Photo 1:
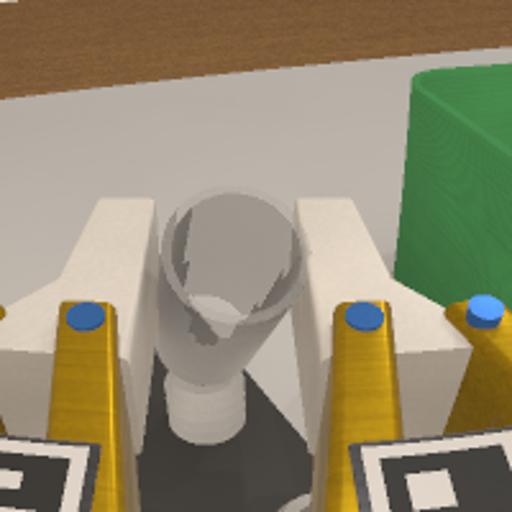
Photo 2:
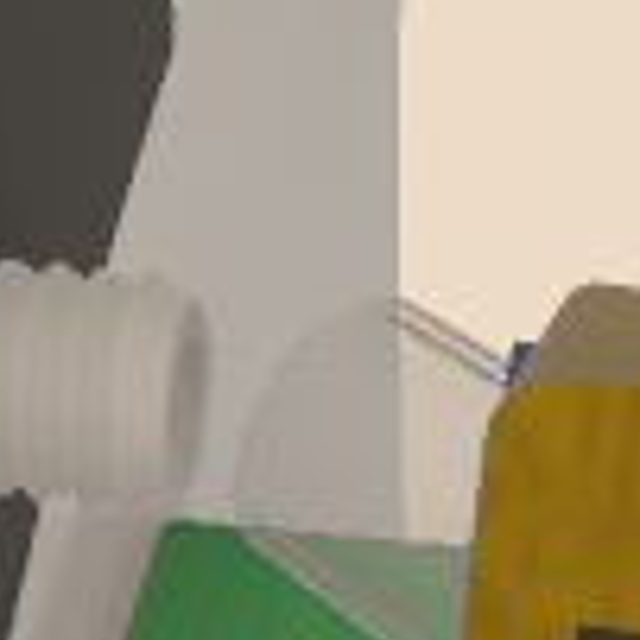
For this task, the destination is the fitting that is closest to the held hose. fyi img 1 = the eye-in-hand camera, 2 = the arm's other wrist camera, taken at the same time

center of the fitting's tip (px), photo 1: (203, 371)
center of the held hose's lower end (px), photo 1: (205, 336)
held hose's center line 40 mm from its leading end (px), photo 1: (231, 267)
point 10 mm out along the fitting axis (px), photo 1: (201, 336)
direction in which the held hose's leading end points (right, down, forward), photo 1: [-0.12, 0.55, 0.82]
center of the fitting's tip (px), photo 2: (189, 396)
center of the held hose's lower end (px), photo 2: (336, 426)
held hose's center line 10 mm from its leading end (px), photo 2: (443, 498)
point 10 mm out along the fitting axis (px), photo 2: (328, 408)
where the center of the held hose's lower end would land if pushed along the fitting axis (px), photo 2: (187, 412)
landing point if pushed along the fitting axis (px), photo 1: (207, 374)
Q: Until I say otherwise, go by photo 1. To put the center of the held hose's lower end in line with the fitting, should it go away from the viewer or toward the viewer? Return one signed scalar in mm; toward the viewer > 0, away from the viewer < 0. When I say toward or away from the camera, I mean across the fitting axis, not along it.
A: -0.9
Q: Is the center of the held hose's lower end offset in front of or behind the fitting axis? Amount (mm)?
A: in front, 0.9 mm
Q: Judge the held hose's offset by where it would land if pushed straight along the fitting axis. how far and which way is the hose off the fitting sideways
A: 0.8 mm right
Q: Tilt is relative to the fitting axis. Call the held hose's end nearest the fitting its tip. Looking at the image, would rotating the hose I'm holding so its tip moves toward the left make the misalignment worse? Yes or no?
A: Yes
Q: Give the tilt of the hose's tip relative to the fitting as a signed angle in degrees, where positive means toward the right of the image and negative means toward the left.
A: -6°
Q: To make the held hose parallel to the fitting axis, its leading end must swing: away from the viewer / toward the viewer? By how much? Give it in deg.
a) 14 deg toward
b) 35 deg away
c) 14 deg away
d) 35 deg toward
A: d
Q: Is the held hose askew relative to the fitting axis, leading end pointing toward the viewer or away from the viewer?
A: away
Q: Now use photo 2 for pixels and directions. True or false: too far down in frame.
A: True
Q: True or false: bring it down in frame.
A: False
